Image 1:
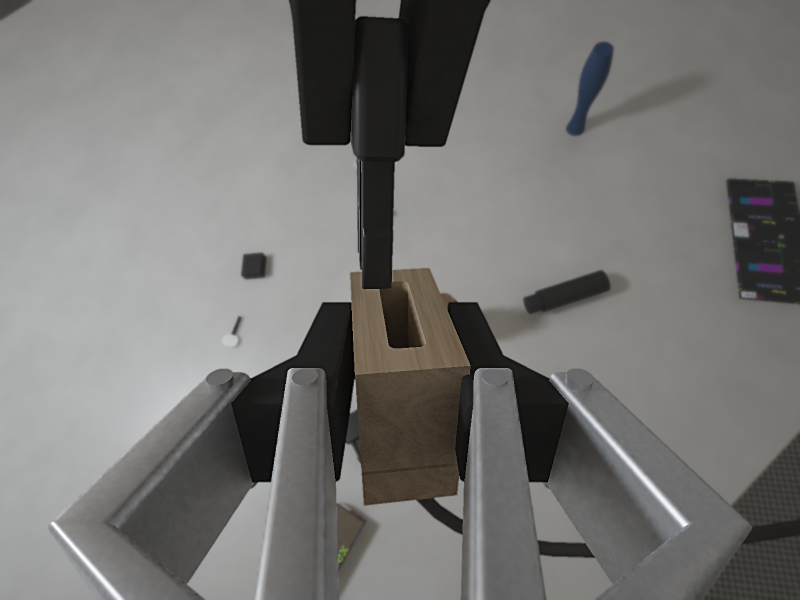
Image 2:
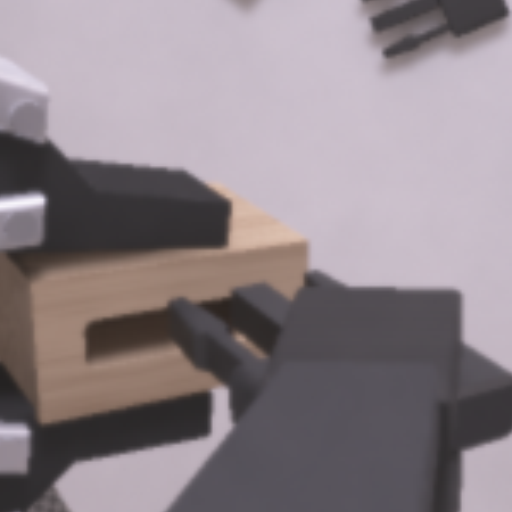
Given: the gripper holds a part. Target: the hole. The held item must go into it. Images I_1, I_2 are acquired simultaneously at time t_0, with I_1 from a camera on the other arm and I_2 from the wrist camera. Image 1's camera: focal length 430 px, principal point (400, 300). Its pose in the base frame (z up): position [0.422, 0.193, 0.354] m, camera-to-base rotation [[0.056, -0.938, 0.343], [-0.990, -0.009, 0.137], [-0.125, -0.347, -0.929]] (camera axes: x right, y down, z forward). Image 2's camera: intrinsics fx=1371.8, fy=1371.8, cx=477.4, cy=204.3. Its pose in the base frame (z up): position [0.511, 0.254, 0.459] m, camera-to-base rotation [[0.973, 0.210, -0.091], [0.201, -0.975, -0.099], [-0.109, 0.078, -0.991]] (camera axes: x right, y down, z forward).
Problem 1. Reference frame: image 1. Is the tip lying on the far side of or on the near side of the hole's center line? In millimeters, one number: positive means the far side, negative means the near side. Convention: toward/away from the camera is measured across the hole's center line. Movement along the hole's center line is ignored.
7
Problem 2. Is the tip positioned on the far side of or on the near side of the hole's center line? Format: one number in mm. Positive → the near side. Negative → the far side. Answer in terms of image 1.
-7
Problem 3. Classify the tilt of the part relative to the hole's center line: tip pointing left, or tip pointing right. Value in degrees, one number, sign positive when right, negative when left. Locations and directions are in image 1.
-2
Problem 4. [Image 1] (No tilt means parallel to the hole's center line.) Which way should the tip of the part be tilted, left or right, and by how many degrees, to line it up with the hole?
Right, 2 degrees
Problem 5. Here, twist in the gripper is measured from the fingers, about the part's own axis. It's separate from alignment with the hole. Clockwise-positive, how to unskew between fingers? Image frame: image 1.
-3°
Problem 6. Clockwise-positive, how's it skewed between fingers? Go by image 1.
+3°
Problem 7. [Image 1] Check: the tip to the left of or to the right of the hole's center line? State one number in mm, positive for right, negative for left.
-6
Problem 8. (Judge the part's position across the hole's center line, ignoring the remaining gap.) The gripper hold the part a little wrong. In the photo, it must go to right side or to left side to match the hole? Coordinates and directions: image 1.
Right side
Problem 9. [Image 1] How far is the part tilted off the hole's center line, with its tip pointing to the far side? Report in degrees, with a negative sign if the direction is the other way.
-4
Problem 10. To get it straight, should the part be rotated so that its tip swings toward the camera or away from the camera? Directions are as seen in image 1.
Away from the camera
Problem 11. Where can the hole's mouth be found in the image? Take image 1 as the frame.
(399, 310)
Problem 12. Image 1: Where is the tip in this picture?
(372, 267)
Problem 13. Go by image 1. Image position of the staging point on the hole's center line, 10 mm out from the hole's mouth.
(399, 270)
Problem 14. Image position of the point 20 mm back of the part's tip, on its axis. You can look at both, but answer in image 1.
(373, 178)
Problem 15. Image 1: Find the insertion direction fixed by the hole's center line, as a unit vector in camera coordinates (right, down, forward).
[0.00, 0.87, 0.50]
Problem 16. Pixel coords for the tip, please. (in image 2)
(246, 303)
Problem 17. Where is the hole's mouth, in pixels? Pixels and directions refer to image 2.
(180, 328)
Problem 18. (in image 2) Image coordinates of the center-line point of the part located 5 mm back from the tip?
(262, 314)
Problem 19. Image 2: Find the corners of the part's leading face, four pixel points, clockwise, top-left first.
(167, 299), (319, 269), (319, 306), (168, 339)
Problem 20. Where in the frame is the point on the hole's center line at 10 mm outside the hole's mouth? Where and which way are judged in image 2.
(204, 351)
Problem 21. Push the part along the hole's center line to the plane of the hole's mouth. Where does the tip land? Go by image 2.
(226, 287)
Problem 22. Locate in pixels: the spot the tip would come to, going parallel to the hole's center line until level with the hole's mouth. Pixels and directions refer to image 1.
(373, 295)
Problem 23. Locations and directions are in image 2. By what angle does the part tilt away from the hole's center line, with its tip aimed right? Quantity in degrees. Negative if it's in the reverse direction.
-3
